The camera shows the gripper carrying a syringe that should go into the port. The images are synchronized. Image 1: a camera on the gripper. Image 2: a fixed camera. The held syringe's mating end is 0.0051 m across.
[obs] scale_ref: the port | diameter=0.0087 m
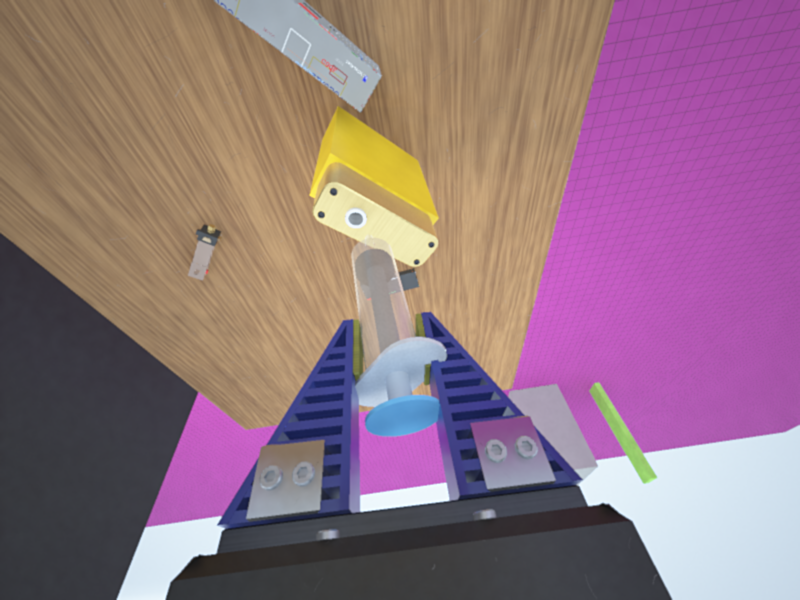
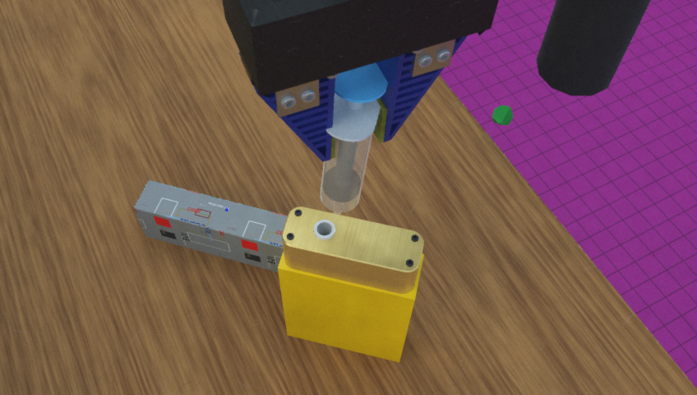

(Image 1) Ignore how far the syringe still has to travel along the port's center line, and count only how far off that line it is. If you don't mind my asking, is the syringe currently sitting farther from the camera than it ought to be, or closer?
farther
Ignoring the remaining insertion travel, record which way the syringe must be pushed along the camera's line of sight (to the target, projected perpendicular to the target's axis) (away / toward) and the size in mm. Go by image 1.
Toward, 1.5 mm
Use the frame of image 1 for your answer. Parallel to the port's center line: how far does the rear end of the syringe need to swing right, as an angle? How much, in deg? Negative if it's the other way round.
-4.8
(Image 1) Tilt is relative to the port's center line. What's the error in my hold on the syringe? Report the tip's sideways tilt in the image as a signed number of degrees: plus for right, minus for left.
-4.8°
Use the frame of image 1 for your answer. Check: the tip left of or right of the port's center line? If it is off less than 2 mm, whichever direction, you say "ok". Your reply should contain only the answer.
right
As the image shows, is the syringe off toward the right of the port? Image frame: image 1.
Yes
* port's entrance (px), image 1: [355, 219]
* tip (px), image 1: [368, 237]
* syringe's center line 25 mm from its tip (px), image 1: [374, 266]
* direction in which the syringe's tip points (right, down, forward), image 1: [-0.18, -0.70, 0.69]
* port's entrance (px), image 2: [324, 228]
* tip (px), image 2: [337, 212]
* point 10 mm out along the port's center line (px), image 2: [324, 219]
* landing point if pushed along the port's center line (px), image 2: [336, 228]
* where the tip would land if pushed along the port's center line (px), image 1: [367, 221]
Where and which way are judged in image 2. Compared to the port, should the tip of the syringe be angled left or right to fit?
Right.
